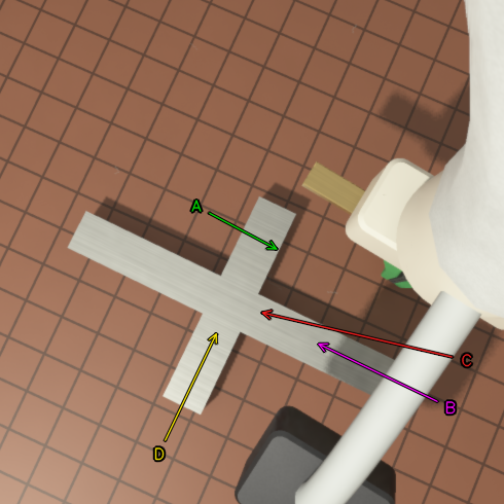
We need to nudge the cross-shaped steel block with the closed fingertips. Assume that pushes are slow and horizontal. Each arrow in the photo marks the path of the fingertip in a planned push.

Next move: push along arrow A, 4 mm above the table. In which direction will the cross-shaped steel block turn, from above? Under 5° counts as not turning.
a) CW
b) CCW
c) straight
a
